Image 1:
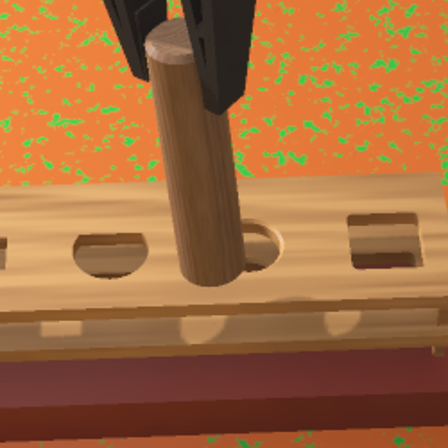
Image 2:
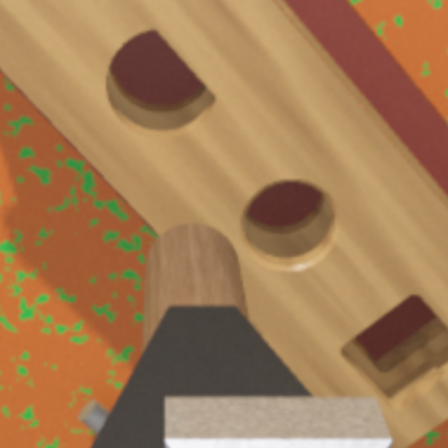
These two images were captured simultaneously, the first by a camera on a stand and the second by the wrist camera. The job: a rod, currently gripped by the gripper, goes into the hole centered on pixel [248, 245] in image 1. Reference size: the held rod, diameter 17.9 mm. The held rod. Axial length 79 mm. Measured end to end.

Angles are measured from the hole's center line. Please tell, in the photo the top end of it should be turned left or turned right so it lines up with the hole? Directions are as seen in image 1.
right

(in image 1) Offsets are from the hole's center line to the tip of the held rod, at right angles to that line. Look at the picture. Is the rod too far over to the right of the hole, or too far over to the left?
left

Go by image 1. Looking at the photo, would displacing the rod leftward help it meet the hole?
No

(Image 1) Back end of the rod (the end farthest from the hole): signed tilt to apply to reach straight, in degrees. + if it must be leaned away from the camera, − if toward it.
-3.6°

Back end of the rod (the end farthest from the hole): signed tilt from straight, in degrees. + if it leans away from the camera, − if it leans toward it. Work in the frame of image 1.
3.6°

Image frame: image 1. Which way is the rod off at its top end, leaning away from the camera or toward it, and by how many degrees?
Away from the camera, 3.6°

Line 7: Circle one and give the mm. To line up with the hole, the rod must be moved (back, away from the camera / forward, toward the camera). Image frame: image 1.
Back, away from the camera, 17.6 mm

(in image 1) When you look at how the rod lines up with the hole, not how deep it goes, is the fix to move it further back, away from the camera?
Yes
